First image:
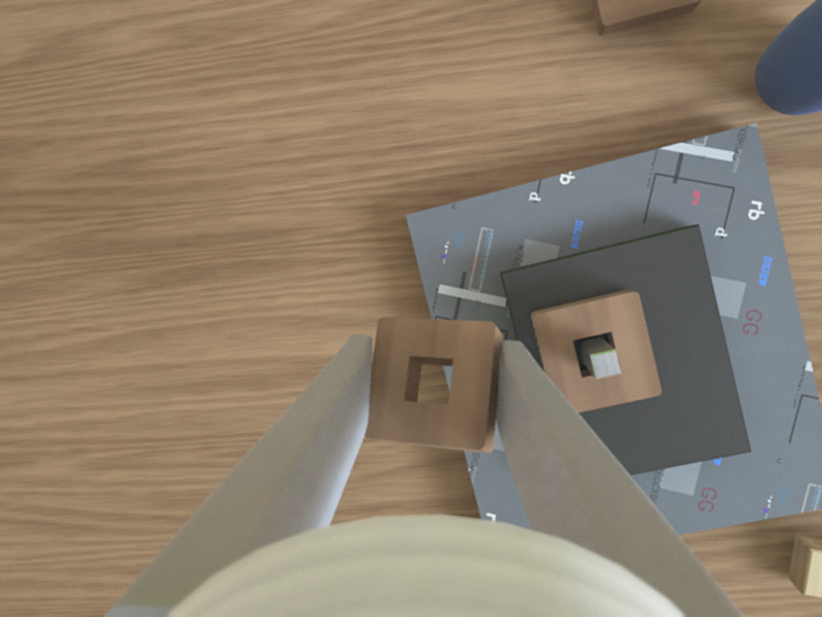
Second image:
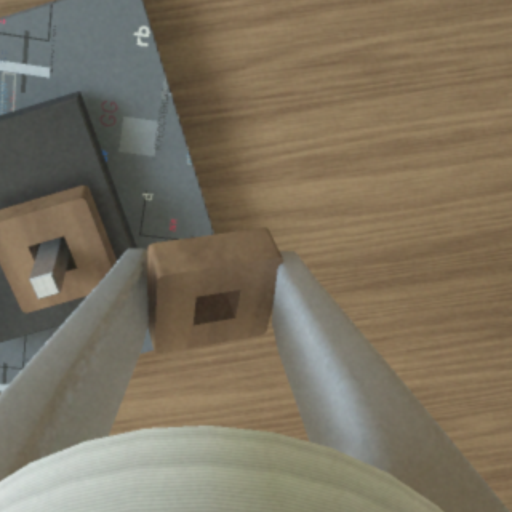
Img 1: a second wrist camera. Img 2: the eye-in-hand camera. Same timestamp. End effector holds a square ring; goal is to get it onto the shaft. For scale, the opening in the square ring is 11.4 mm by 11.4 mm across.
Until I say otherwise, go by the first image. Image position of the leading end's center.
(440, 387)
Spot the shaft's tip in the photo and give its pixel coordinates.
(605, 364)
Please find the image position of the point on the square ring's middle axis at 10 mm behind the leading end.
(429, 380)
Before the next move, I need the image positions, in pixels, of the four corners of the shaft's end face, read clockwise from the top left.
(592, 356), (614, 351), (619, 372), (597, 377)
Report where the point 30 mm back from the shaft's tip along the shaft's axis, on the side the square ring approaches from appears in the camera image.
(627, 386)
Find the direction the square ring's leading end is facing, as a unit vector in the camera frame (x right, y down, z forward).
[0.30, 0.28, 0.91]
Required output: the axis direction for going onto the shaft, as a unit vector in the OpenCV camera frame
[0.13, -0.07, 0.99]
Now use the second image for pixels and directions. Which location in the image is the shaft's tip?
(44, 286)
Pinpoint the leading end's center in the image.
(205, 276)
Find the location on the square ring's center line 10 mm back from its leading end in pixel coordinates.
(215, 305)
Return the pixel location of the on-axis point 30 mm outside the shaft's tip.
(27, 351)
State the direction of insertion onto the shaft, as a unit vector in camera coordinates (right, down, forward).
[-0.06, -0.40, 0.91]
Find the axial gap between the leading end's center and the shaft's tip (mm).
9.1
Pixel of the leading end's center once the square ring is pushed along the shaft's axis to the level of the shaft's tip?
(202, 259)
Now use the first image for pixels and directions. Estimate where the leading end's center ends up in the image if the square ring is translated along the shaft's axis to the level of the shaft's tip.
(442, 380)
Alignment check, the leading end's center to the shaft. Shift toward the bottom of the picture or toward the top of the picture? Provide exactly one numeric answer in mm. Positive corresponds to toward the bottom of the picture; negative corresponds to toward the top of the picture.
-5.4
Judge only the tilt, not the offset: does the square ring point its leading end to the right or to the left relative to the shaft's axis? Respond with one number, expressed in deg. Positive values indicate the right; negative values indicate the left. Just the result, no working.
11
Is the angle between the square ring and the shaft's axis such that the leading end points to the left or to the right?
right
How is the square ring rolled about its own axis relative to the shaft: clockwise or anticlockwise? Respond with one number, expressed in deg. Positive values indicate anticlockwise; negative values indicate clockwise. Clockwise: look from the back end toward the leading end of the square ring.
-17
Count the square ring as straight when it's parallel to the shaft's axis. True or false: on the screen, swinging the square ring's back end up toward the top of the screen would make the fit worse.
True
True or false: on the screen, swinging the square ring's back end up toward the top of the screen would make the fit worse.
True
